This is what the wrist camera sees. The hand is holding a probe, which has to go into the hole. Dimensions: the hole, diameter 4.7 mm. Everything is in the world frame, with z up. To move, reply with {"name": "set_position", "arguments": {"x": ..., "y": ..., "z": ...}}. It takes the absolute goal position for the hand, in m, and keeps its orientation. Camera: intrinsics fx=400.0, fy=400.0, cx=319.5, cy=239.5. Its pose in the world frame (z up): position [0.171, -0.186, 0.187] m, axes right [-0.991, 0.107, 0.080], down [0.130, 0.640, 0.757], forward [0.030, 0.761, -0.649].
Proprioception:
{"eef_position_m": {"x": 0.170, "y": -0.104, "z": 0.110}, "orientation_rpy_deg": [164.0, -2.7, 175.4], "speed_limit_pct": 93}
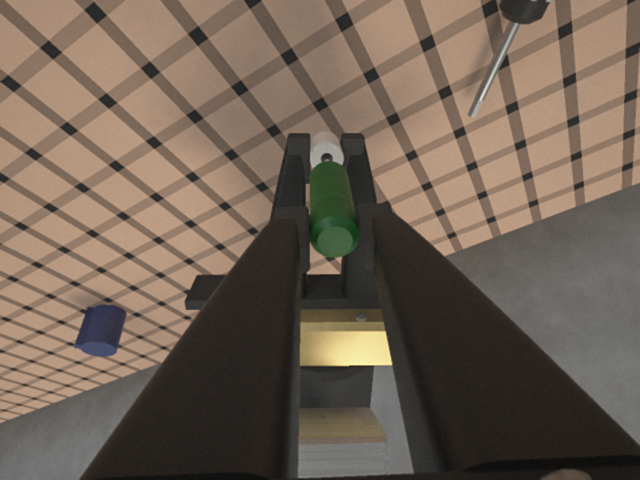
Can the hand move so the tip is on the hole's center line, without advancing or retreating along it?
{"name": "set_position", "arguments": {"x": 0.170, "y": -0.104, "z": 0.110}}
